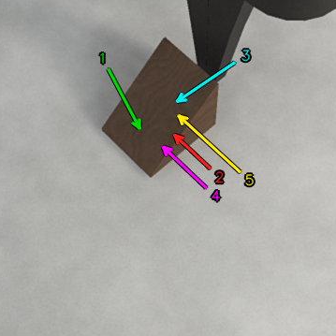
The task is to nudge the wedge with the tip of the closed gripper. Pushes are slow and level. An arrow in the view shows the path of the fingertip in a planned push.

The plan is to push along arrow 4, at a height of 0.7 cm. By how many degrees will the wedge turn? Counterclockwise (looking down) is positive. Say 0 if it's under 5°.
-17
